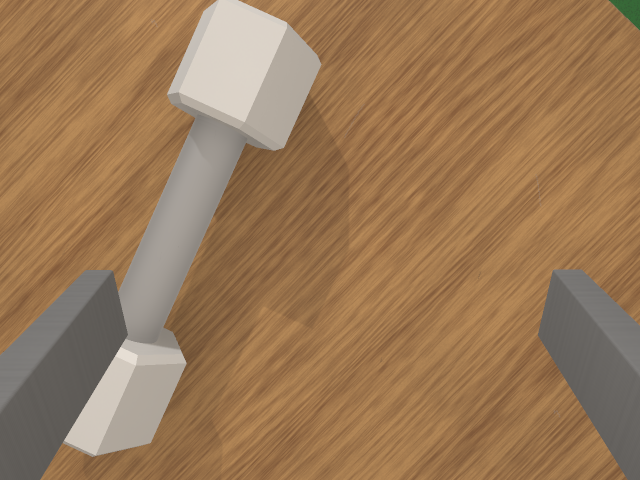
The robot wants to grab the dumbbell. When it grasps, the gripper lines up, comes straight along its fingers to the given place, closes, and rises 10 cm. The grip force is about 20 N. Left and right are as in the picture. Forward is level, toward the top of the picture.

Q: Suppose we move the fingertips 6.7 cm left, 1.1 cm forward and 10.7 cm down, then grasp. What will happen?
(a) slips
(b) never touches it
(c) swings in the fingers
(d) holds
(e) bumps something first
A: a

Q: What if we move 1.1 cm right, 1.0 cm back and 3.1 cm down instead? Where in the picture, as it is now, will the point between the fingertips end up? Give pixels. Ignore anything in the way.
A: [369, 320]

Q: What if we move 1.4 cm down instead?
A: [330, 295]

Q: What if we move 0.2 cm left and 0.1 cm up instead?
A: [322, 304]

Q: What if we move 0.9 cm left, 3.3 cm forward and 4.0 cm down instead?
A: [300, 174]

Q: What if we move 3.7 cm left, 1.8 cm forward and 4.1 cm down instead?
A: [208, 223]

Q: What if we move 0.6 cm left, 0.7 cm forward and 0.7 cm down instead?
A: [303, 267]

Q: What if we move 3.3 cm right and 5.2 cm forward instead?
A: [484, 63]

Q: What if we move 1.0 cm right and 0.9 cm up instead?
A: [381, 309]
